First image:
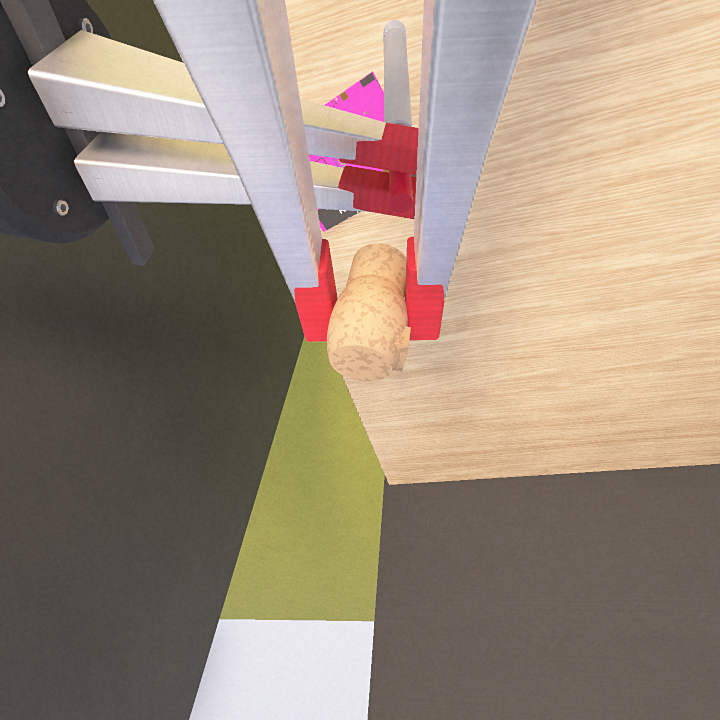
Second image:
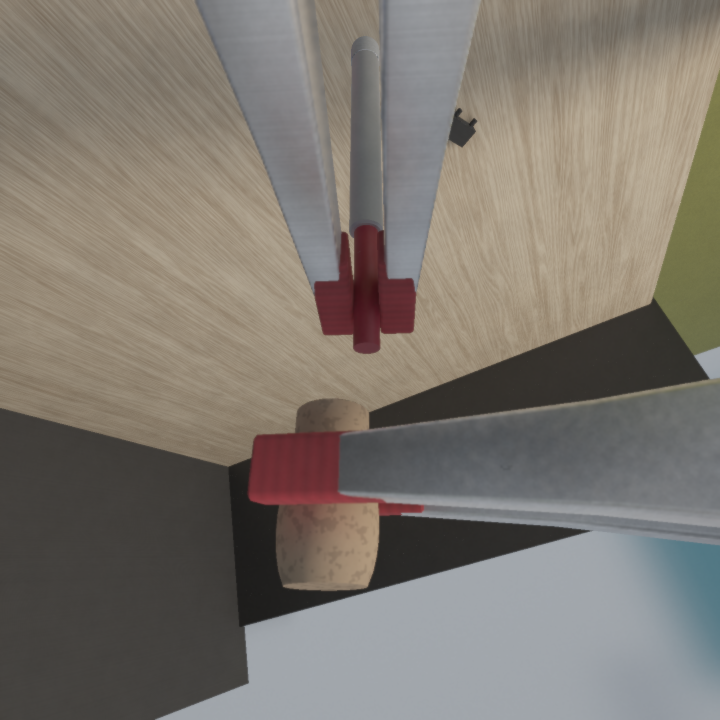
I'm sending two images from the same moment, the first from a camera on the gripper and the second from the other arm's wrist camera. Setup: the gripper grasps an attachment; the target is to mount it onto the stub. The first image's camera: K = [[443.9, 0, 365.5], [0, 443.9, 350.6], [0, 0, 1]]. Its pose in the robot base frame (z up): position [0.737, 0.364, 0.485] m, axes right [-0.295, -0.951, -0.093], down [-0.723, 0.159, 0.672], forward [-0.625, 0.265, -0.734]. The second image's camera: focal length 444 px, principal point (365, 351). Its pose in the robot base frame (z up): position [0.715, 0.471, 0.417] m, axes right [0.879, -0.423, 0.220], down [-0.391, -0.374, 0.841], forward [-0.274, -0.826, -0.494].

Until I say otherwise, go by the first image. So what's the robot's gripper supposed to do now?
Tilt the attachment's tail end 8° right, pivoting on its leading end. Shift the attachment 6.0 mm right and 6.4 mm closer to the camera. Then push it straight on.
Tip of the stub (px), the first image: (401, 203)
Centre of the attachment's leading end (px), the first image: (380, 264)
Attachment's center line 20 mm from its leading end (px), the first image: (369, 320)
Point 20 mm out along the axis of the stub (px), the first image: (403, 252)
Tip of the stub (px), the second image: (366, 348)
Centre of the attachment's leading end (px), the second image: (333, 413)
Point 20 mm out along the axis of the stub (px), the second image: (367, 428)
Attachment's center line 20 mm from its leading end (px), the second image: (328, 508)
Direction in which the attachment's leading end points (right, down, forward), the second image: [0.00, -0.84, 0.54]
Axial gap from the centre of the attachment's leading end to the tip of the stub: 17.9 mm
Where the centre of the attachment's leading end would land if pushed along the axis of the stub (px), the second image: (335, 340)
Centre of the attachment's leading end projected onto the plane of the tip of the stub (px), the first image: (381, 222)
